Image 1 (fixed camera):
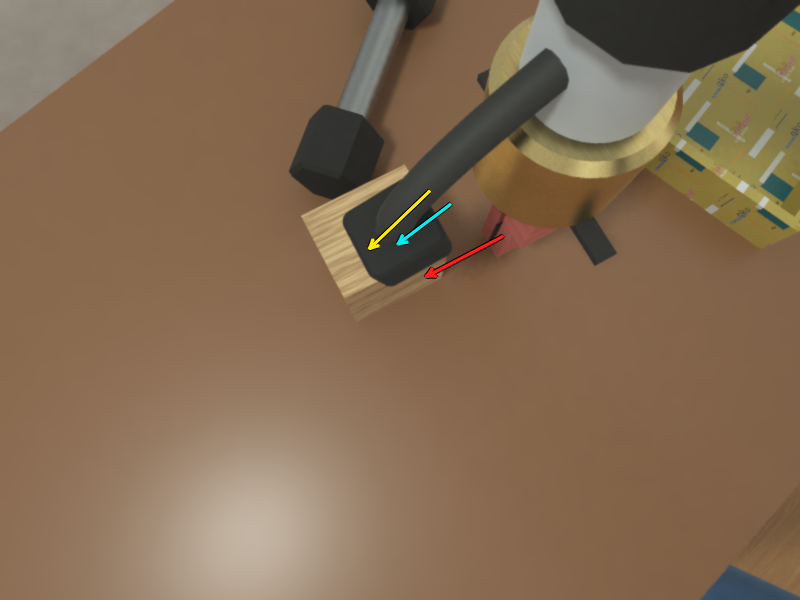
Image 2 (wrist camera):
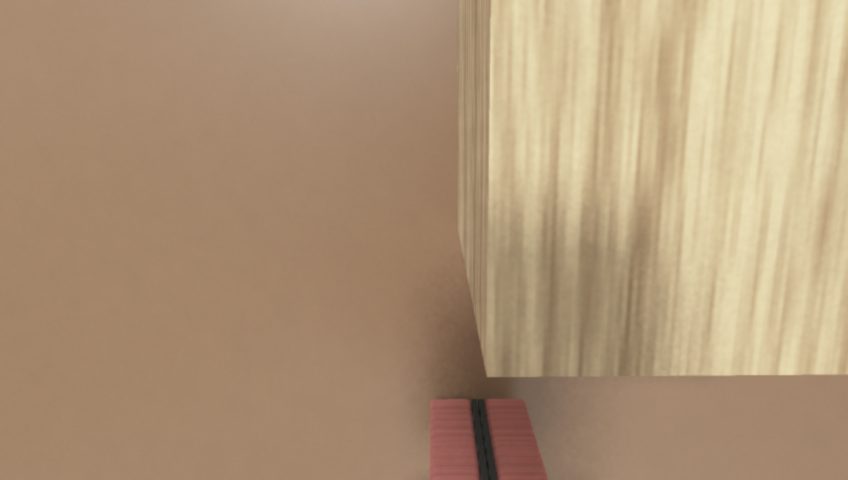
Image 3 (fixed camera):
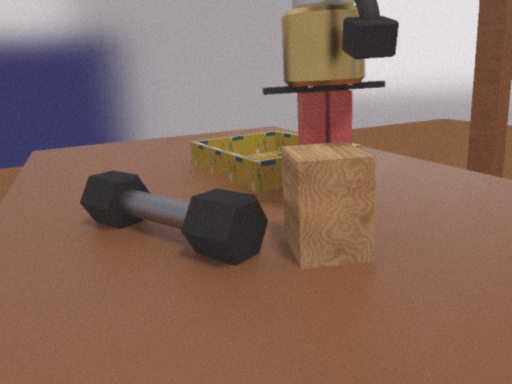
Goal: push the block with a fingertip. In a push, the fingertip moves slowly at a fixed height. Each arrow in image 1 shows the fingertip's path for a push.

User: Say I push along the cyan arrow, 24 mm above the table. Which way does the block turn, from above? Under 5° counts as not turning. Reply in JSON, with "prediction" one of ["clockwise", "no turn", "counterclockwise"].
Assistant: {"prediction": "no turn"}
